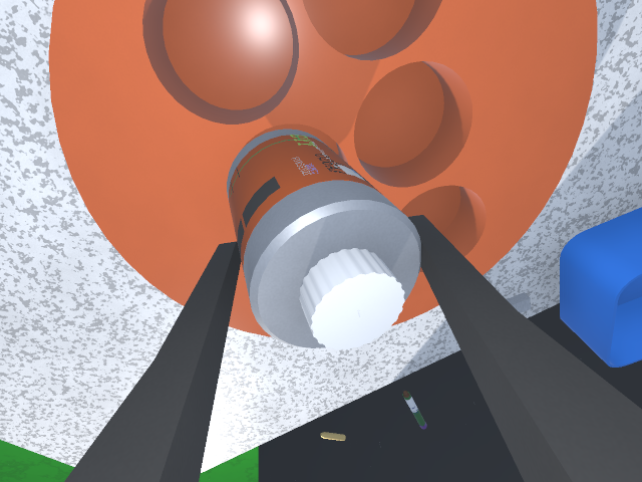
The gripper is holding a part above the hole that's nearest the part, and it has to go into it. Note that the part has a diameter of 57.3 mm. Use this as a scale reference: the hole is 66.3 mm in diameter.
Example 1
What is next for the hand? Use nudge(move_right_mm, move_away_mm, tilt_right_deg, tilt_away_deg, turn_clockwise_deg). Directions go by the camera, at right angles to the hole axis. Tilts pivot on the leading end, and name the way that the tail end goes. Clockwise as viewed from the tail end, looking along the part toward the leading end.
nudge(4.1, 7.4, -10, -1, 0)
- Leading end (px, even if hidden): (285, 186)
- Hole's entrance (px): (292, 184)
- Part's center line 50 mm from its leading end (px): (314, 236)
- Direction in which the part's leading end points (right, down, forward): [-0.31, -0.52, 0.80]
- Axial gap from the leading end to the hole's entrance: 17.6 mm
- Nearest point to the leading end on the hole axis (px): (295, 198)
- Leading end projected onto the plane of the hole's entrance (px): (283, 173)
